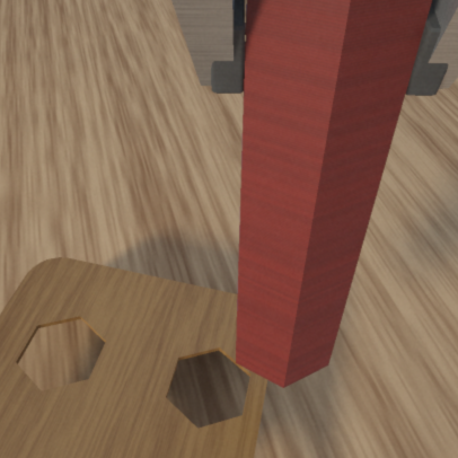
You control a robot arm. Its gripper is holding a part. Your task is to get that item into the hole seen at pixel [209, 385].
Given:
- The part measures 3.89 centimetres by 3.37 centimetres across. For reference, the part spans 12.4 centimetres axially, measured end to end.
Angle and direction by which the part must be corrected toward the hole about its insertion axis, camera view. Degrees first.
11° clockwise
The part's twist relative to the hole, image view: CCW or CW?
CCW
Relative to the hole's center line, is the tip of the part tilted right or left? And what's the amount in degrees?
4° right
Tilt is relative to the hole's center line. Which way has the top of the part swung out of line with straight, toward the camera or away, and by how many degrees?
Away from the camera, 5°
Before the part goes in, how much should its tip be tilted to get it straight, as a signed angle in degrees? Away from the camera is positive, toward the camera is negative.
+5°
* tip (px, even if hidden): [280, 344]
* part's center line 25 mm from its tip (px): [286, 300]
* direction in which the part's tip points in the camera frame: [-0.02, 0.72, 0.70]
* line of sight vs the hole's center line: 25°
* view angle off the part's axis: 36°
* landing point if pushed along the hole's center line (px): [266, 389]
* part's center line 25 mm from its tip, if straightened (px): [291, 306]
